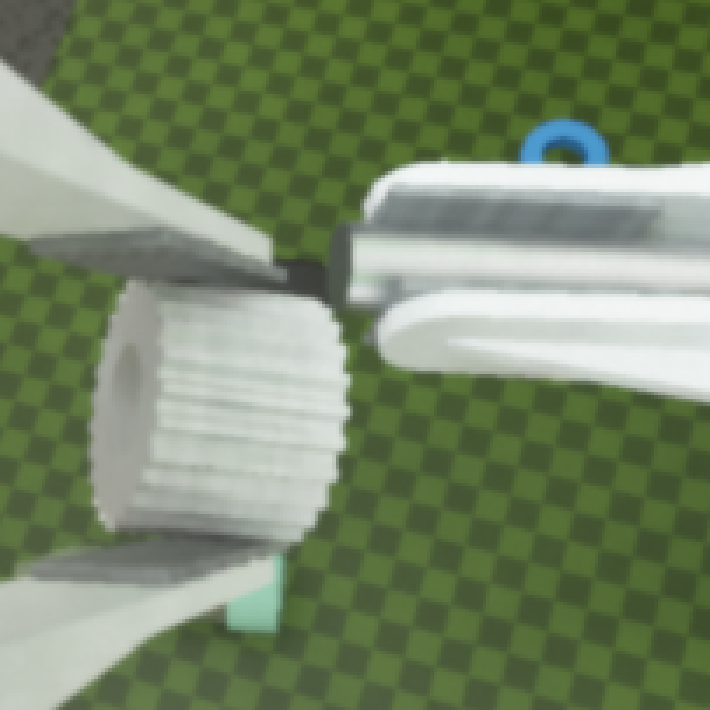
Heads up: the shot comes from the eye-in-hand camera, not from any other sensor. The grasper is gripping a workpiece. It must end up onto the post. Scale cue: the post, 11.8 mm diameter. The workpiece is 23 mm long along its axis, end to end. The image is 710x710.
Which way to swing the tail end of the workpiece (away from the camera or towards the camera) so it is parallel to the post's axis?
Away

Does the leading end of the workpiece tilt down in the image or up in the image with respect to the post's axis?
Down
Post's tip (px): (339, 268)
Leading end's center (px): (293, 423)
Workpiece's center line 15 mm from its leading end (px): (183, 409)
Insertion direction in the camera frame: [0.99, 0.03, 0.16]
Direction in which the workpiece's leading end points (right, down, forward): [0.95, 0.12, 0.31]
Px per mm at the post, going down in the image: 7.9
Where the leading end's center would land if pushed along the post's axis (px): (331, 424)
